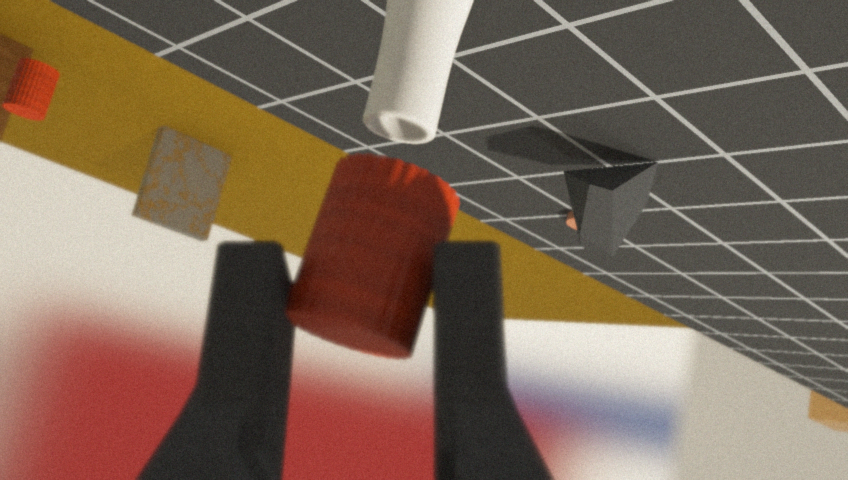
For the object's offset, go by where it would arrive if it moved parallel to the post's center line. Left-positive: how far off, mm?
-1.7 mm
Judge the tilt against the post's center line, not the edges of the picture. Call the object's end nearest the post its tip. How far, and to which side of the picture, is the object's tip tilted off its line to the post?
5° to the right
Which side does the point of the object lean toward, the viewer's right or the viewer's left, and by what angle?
The viewer's right, 5°
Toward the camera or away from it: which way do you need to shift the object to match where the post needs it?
Away
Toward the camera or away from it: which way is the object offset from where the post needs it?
Toward
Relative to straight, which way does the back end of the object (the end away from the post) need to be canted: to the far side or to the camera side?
Far side
